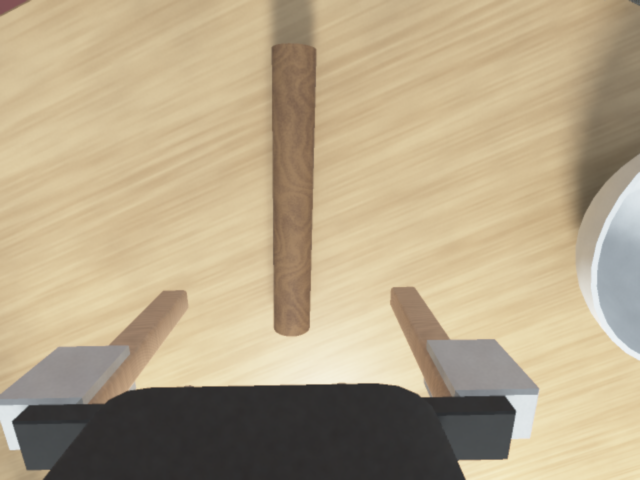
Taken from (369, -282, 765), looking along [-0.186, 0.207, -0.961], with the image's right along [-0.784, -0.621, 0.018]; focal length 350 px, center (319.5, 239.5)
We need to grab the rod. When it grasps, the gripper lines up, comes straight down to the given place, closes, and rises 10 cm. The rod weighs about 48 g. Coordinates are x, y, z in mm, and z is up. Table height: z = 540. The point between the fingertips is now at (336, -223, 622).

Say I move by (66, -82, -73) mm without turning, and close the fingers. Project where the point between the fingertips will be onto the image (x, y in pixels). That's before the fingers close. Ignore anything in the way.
(292, 68)

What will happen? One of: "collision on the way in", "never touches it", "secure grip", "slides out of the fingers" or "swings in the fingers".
secure grip

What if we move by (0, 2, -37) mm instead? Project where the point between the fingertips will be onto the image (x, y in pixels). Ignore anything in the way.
(291, 270)

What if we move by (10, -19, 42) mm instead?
(293, 294)

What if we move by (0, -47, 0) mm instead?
(357, 215)

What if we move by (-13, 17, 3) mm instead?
(290, 343)
